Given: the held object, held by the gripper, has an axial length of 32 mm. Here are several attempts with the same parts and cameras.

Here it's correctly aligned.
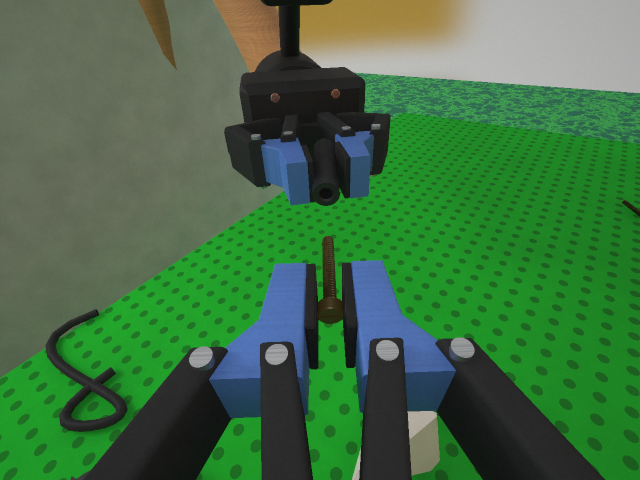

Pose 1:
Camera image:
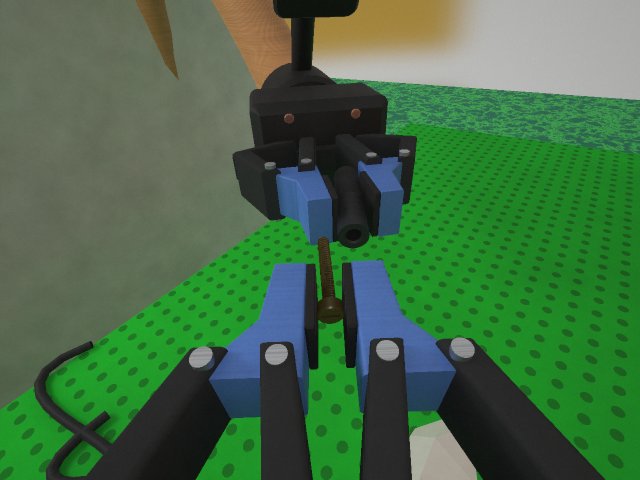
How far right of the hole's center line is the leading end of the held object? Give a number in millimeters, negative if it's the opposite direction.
-10.8
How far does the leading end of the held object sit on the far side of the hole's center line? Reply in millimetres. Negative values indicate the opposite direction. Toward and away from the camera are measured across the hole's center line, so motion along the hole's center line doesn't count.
-1.2
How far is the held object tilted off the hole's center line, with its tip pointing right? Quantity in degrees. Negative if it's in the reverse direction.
-3
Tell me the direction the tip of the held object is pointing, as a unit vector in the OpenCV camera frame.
[-0.08, -0.64, 0.76]

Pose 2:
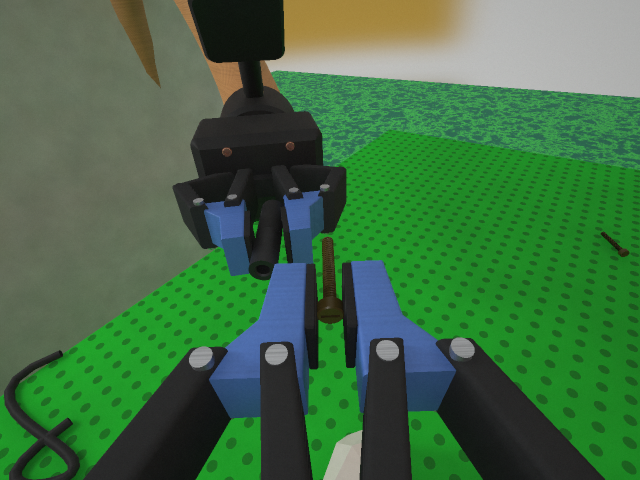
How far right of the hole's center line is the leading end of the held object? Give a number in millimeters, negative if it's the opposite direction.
+22.8
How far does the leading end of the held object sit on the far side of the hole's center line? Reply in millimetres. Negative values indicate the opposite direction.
-22.9
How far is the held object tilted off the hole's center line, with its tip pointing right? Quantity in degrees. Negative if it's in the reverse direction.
0
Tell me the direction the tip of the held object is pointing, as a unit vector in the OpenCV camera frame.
[-0.03, -0.64, 0.77]

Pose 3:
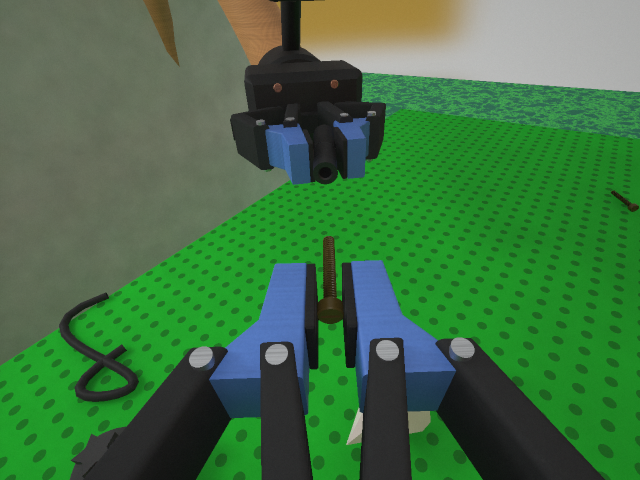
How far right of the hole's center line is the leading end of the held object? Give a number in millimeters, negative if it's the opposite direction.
+0.3
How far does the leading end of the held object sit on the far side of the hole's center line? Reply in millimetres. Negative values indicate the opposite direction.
+0.2
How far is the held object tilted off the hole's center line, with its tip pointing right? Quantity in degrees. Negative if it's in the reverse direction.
+1
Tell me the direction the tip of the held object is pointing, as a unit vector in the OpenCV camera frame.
[-0.02, -0.66, 0.75]

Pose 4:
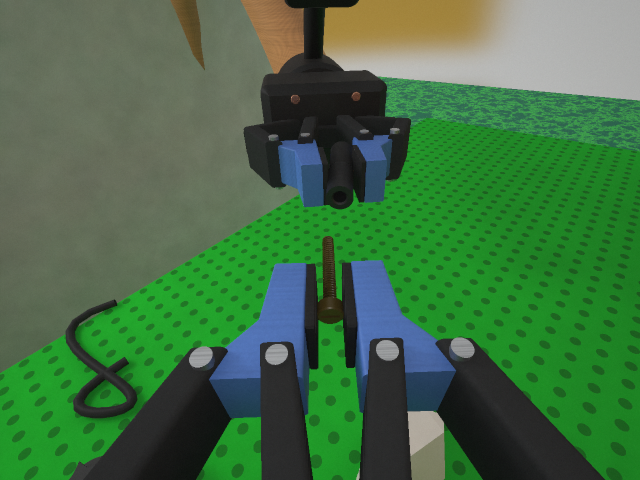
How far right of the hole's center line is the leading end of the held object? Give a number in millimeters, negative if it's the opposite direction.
-3.5
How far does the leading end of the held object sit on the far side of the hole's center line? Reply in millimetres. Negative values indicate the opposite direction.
+0.2
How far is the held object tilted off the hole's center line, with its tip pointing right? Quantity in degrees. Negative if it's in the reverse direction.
-4
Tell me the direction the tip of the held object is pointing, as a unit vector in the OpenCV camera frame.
[-0.03, -0.66, 0.76]

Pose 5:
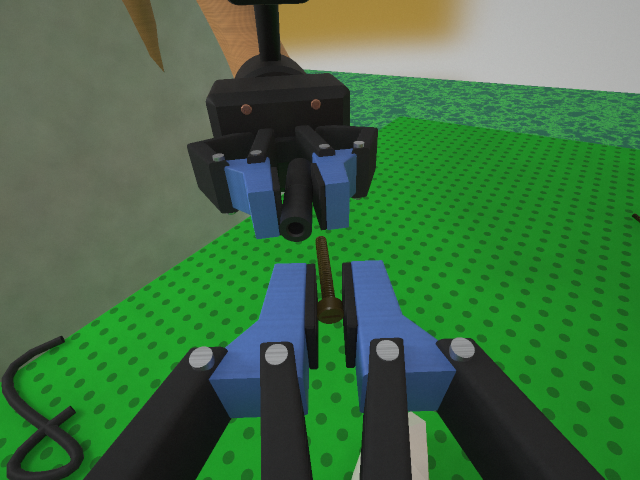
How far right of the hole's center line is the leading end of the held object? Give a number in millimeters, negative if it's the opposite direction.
+8.7
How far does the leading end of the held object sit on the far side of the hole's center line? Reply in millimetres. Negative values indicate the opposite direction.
+2.2
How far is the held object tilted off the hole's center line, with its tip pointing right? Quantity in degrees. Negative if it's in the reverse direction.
-5
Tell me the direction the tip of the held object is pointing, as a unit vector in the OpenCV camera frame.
[-0.11, -0.65, 0.75]

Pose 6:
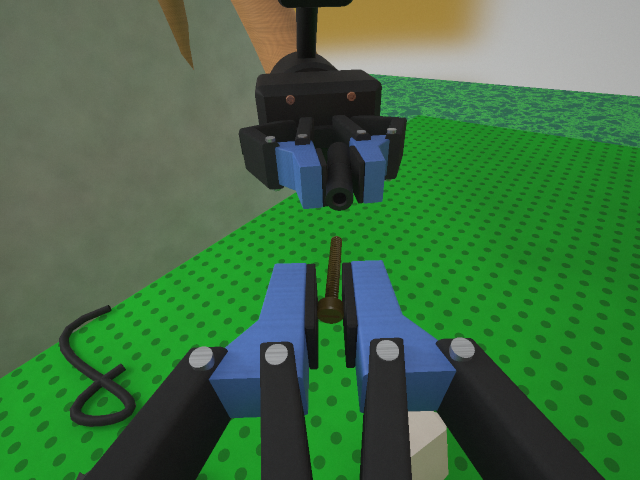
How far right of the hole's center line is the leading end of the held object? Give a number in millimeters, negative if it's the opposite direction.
-1.2
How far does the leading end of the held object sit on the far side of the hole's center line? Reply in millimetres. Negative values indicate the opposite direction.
-0.2
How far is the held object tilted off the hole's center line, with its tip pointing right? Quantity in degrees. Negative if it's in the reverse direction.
+3
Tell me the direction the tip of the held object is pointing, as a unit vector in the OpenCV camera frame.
[0.07, -0.65, 0.76]

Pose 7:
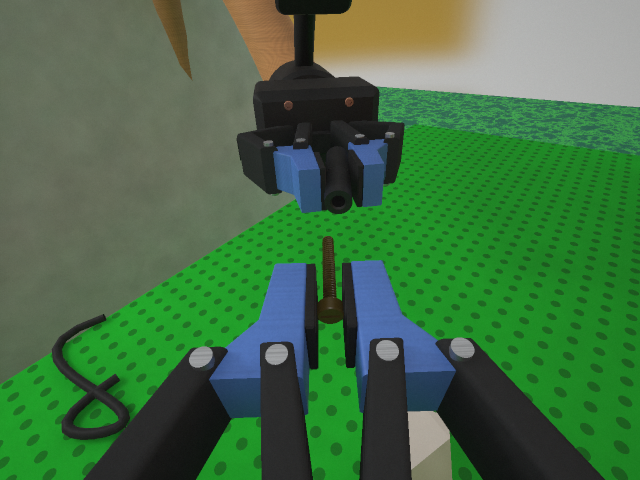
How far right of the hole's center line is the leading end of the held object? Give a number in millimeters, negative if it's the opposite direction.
-4.0
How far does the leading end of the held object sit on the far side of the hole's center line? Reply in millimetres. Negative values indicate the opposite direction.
+0.2
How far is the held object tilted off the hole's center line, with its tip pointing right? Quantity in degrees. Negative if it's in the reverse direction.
-2
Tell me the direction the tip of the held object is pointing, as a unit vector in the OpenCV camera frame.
[-0.03, -0.66, 0.76]
